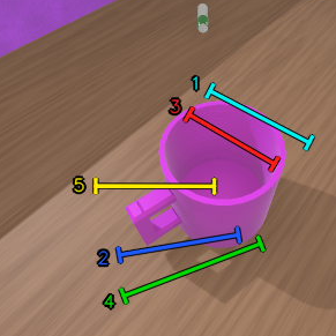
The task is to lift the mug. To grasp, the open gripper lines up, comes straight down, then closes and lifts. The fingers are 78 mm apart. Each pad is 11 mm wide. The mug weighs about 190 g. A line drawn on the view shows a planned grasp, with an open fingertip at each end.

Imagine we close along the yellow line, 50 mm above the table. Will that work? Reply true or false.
true
